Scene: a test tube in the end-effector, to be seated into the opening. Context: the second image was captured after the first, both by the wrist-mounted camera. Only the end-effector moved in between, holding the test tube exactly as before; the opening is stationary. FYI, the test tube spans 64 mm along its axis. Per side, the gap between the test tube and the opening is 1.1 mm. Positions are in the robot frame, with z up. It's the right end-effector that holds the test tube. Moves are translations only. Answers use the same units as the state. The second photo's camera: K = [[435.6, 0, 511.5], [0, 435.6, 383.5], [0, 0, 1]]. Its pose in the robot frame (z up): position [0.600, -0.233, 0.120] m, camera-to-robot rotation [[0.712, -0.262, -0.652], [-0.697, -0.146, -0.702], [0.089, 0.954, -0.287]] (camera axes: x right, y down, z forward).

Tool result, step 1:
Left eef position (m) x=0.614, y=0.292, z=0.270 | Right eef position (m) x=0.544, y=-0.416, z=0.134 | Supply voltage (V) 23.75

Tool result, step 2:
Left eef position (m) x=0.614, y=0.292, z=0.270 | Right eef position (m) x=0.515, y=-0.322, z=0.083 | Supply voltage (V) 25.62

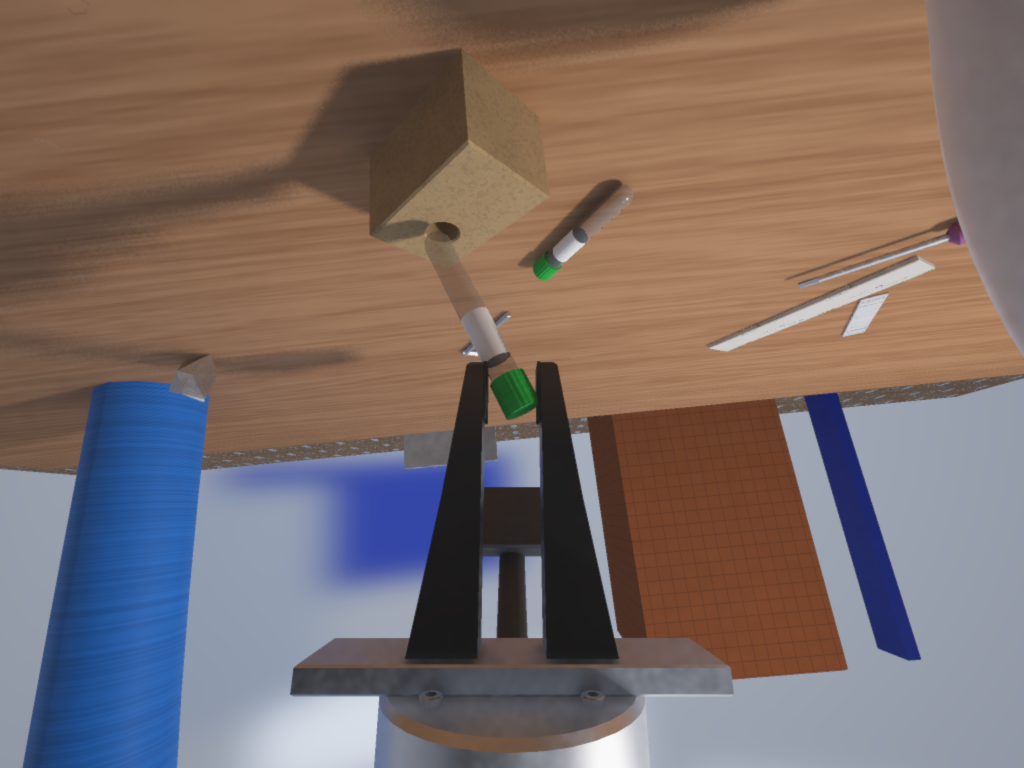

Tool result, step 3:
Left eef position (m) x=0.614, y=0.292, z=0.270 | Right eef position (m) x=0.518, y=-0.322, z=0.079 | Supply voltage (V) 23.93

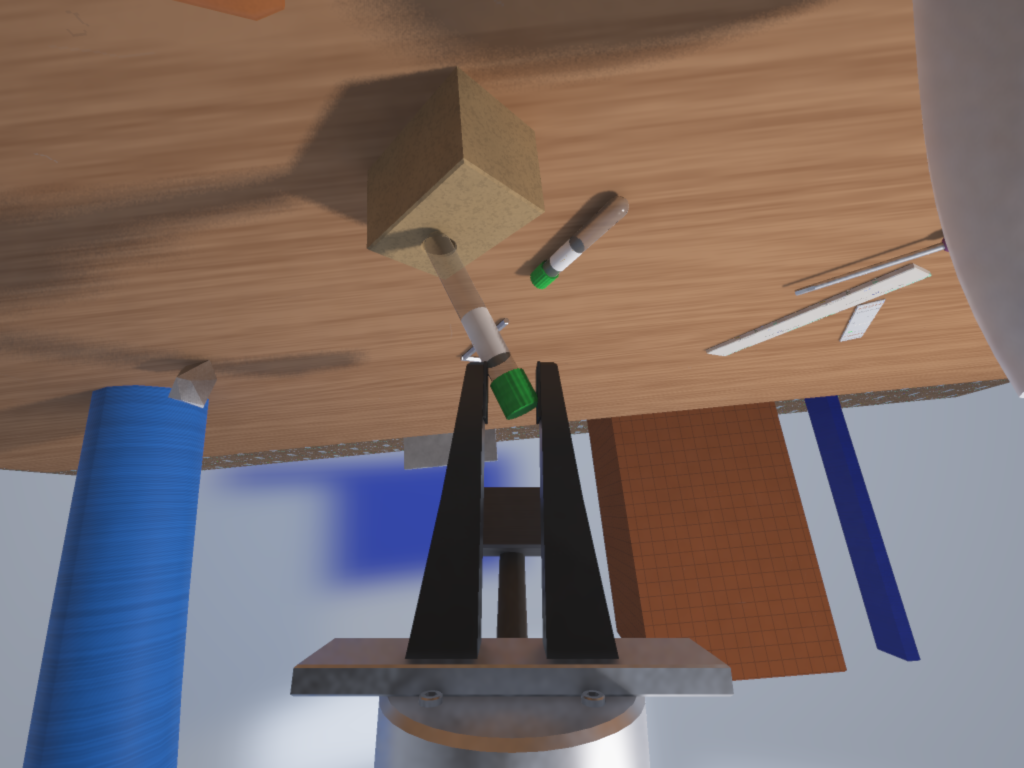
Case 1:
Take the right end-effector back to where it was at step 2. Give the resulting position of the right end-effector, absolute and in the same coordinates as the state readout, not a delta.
x=0.515, y=-0.322, z=0.083
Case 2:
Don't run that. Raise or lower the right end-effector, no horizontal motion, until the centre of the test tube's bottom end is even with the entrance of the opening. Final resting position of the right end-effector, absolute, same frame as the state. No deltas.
x=0.518, y=-0.322, z=0.078
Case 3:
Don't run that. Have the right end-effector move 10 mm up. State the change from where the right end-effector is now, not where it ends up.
x=0.000, y=0.000, z=0.010
